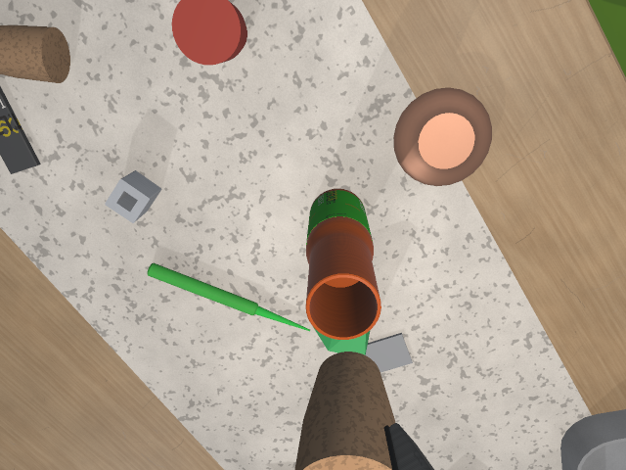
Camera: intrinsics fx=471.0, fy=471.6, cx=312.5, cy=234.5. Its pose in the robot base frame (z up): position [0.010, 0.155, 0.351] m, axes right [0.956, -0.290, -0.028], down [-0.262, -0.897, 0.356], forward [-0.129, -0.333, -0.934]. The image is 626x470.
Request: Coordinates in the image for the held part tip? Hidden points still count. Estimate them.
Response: [349, 377]
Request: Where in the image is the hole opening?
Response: [343, 308]
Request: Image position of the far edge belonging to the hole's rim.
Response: [345, 337]
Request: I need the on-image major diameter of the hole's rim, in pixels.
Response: 68
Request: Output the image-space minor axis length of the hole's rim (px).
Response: 59
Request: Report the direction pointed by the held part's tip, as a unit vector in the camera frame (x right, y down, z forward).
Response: [0.07, -0.39, 0.92]
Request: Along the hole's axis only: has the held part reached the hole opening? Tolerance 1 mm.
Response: no
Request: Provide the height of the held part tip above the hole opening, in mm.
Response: 35
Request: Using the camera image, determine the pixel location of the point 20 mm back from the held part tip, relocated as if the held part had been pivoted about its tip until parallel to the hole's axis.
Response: [352, 424]
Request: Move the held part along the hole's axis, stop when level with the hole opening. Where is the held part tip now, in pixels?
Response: [345, 318]
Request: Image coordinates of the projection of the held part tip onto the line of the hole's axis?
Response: [347, 365]
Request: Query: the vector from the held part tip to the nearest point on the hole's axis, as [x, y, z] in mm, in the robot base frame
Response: [0.6, 4.6, 0.0]
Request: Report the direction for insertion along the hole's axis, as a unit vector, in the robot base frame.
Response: [0.00, 0.00, -1.00]
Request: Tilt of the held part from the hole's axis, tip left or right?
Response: right
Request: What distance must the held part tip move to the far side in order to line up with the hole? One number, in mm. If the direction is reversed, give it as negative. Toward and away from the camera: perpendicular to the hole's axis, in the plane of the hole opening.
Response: -5
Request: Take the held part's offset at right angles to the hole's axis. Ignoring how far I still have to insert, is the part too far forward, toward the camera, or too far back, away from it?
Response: It's too far back.
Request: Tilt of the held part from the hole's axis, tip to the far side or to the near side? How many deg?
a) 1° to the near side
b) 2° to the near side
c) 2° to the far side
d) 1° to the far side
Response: b
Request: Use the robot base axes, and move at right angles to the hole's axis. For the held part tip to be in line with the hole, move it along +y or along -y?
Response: +y
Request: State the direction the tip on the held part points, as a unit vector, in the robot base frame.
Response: [0.05, 0.02, -1.00]
